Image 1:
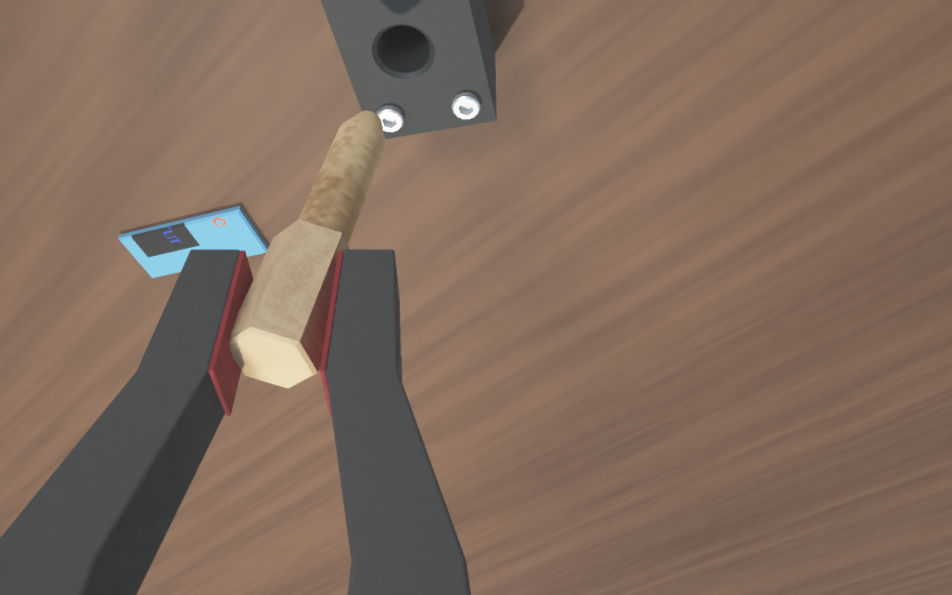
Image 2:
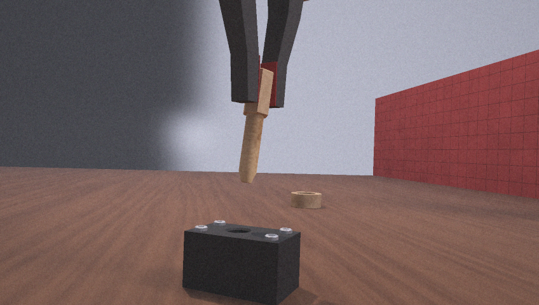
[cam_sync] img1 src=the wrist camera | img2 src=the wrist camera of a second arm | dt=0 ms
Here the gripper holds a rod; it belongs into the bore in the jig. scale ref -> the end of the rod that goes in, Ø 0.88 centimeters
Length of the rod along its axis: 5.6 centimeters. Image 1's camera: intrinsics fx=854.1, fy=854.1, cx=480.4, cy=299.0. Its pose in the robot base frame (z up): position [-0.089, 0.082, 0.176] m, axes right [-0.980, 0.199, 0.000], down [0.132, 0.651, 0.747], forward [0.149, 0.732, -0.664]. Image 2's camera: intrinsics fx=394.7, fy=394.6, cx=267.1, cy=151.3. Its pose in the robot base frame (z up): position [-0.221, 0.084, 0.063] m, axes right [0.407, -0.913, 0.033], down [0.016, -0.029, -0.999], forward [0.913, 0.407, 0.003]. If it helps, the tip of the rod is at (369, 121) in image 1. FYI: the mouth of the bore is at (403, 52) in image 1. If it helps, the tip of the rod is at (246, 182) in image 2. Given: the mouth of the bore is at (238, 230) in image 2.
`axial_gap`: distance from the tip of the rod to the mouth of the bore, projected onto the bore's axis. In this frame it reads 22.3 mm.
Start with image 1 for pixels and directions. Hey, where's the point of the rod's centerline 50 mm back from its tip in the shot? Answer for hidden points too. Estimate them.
(283, 328)
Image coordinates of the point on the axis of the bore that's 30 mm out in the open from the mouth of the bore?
(393, 146)
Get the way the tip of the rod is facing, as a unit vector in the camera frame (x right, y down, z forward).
[0.16, -0.74, 0.66]
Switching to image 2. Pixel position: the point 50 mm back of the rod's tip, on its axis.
(259, 83)
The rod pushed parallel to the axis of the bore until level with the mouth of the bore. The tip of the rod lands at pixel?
(244, 228)
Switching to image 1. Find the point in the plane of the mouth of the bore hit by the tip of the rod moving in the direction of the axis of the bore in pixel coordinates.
(378, 53)
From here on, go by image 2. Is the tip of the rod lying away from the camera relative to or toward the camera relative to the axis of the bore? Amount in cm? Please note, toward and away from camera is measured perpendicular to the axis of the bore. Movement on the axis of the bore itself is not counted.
away, 0.4 cm
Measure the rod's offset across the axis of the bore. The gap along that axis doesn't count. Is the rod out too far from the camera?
Yes
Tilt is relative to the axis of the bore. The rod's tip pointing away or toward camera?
toward
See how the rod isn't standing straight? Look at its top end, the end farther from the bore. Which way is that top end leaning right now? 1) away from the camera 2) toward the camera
1
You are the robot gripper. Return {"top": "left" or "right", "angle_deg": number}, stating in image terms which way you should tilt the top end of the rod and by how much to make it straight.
{"top": "left", "angle_deg": 6}
